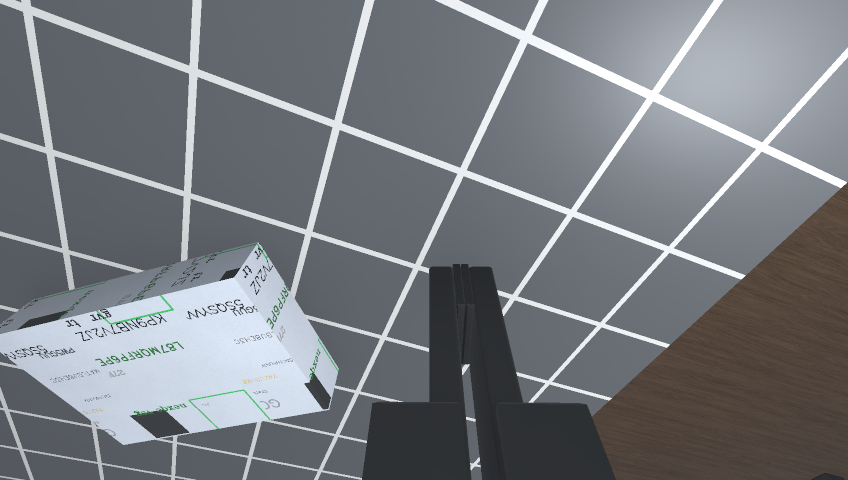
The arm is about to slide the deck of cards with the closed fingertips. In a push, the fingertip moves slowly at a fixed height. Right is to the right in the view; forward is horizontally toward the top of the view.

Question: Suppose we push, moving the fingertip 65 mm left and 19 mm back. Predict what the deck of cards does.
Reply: It slides along with almost no turn.

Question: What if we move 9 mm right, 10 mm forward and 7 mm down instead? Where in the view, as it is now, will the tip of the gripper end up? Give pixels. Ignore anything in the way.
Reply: (486, 253)

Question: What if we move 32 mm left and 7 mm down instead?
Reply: (361, 278)

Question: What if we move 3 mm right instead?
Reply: (468, 294)

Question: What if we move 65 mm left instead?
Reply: (253, 291)

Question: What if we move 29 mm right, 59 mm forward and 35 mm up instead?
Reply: (678, 156)

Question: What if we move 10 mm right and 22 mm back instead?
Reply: (483, 341)
